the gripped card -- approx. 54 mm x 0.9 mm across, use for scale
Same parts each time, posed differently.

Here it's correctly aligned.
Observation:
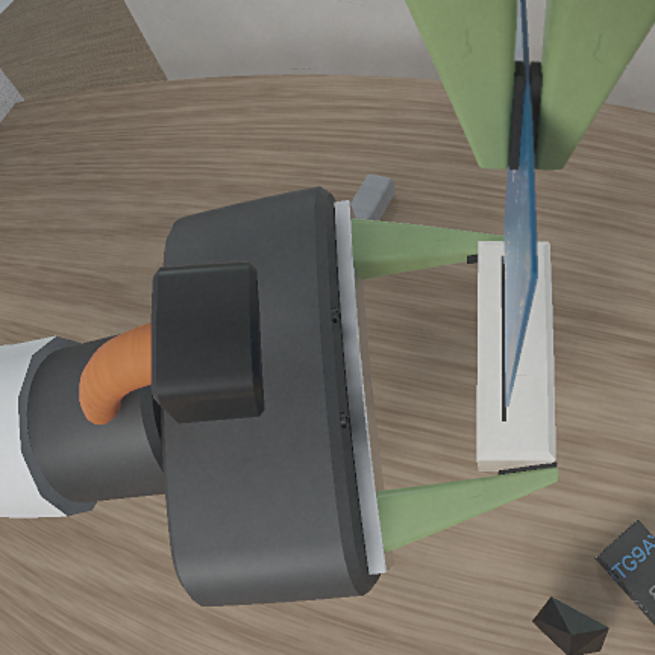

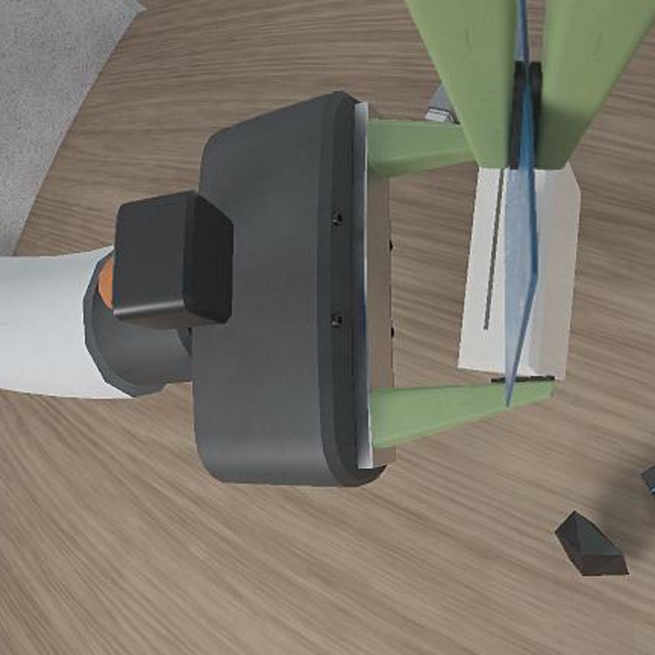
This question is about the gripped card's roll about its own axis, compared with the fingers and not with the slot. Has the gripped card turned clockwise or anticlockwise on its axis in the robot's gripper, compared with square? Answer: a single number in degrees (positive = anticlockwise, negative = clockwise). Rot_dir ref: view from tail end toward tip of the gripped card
0
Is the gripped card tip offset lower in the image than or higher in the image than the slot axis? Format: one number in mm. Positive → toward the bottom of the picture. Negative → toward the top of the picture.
22.5
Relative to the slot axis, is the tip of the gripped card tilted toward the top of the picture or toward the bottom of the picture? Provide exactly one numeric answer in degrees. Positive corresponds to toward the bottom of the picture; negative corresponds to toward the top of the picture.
11
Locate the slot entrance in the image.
(495, 238)
